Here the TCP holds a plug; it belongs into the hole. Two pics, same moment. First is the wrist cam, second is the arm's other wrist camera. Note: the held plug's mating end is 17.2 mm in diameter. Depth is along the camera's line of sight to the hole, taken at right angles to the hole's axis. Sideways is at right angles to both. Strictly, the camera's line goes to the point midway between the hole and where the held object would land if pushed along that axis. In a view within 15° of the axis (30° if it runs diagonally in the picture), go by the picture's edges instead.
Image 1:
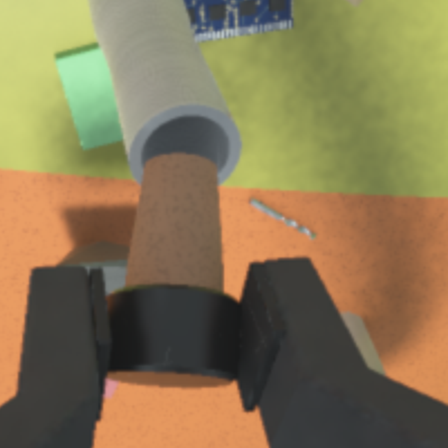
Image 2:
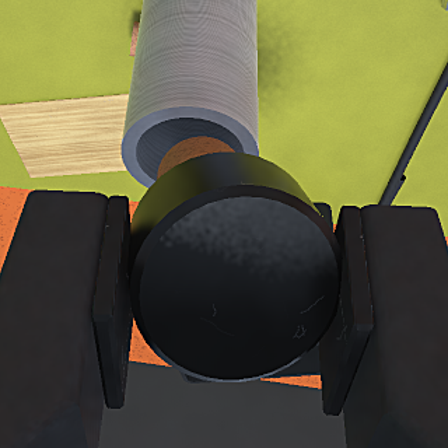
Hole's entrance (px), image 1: (185, 154)
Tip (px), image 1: (180, 169)
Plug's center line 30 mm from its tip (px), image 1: (171, 327)
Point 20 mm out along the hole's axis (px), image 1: (207, 220)
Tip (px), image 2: (200, 178)
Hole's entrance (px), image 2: (190, 156)
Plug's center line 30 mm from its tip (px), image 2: (228, 256)
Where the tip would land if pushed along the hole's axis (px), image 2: (201, 156)
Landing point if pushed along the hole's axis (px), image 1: (176, 154)
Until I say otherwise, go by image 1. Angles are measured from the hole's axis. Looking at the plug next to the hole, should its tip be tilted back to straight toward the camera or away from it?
Its tip should be tilted back away from the camera.
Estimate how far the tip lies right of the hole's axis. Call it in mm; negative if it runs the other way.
-1.8
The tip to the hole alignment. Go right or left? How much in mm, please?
Right, 1.8 mm
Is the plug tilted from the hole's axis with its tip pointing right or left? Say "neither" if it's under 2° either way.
Right
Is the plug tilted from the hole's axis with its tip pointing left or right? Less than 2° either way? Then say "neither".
Right
